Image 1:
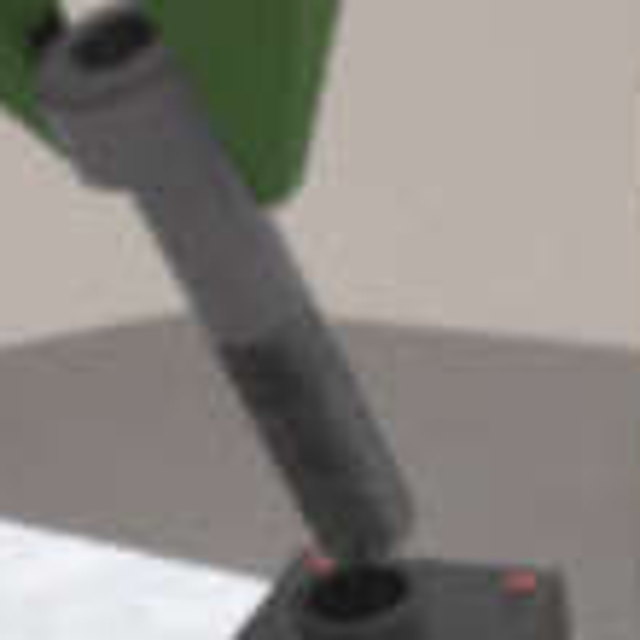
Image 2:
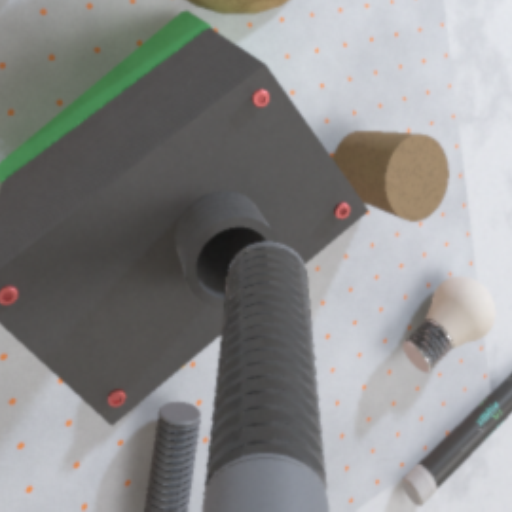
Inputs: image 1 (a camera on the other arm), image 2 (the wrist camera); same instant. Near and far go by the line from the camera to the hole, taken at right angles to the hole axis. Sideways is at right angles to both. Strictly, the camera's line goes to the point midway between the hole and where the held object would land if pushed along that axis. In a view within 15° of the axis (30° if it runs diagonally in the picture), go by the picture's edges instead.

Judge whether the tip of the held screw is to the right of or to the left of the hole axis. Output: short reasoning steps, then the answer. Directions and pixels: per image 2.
Tip at (267, 274), hole at (234, 263)
Gap along the axis ≈ 8.9 mm
Pushed straight in, it lands at (255, 252)
Its miss has a component of 23.2 px to the right
Scale that way ≈ 4.88 px/mm
Offset = 23.2 / 4.88 = 4.8 mm
=> Right

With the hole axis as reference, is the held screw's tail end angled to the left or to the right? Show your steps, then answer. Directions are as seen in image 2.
Tip at (267, 274)
30 mm back along its center line: (266, 402)
If it were straight, that would be at (327, 379)
The difference has a component of 64.8 px to the left
At about 6.93 px/mm, that's 64.8 / 6.93 = 9.4 mm
Its tail end leans asin(9.4 / 30) = 18° that way, so its tip points to the right
=> Left

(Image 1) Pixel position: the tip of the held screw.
(368, 527)

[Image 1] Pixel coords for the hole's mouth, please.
(357, 593)

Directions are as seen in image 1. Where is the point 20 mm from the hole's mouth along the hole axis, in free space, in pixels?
(337, 478)

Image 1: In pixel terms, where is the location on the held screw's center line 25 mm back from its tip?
(308, 410)

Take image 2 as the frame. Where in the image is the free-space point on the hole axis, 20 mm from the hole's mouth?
(262, 320)

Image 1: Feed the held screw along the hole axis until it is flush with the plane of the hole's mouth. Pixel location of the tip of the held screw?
(376, 577)

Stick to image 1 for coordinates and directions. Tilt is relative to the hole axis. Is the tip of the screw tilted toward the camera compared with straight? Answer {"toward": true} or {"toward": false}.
{"toward": false}

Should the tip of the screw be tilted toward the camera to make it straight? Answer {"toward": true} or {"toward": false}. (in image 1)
{"toward": true}
